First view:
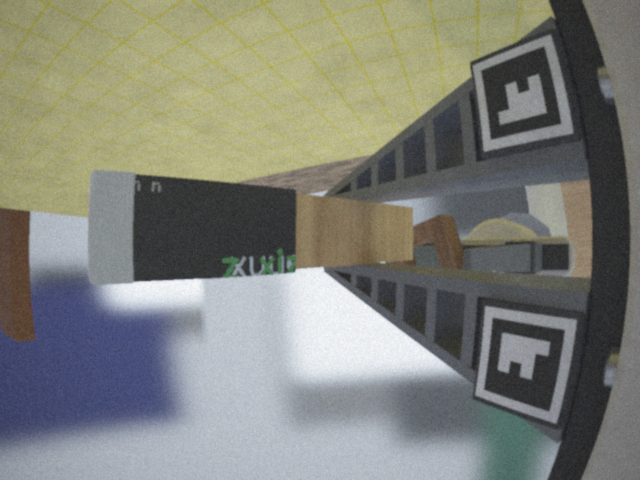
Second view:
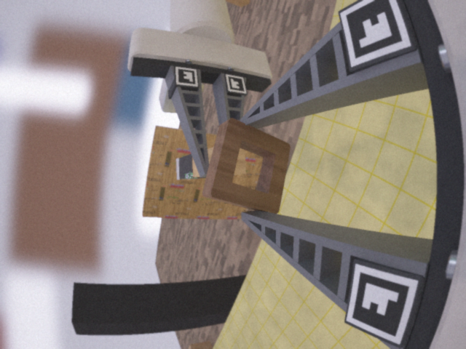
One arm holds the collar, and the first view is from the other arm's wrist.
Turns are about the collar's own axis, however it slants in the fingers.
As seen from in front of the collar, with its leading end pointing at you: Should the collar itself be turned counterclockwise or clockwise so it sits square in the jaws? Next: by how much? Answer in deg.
Clockwise, 17°
